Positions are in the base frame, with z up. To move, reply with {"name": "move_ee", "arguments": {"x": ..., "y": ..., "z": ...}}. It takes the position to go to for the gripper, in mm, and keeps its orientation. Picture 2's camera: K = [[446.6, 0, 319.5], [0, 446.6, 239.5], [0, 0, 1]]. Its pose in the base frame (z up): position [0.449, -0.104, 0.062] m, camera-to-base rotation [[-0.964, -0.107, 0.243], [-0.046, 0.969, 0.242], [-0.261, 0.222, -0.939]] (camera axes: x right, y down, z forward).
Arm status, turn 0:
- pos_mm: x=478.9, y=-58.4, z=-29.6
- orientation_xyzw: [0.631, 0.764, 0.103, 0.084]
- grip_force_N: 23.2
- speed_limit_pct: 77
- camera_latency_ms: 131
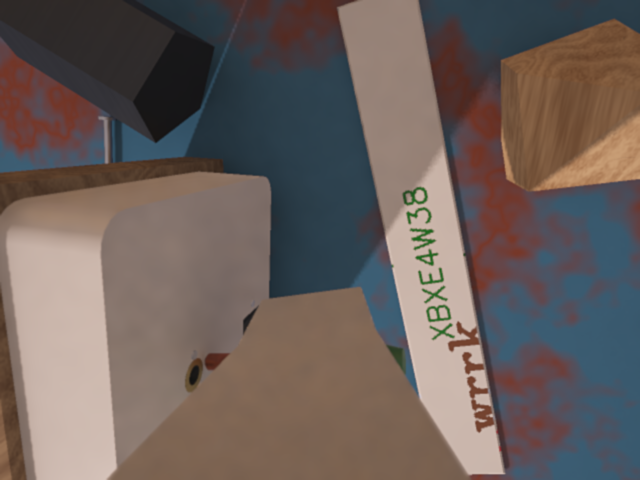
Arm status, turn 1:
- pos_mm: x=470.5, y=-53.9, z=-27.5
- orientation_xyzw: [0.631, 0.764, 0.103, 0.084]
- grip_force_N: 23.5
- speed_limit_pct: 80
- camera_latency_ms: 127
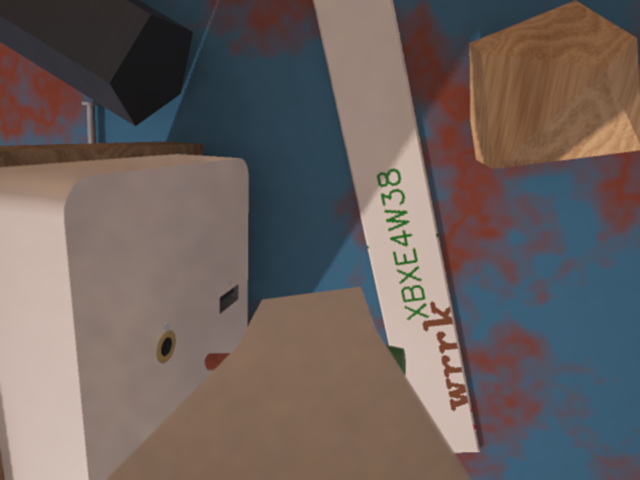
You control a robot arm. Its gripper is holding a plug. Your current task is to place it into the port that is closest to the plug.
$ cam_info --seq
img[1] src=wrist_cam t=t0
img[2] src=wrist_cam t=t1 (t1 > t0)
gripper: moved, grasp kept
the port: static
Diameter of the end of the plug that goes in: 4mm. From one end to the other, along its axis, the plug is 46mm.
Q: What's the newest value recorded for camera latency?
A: 127 ms

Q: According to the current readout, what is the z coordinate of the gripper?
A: -27.5 mm

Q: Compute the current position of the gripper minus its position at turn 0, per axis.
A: x=-8.4, y=4.5, z=2.1
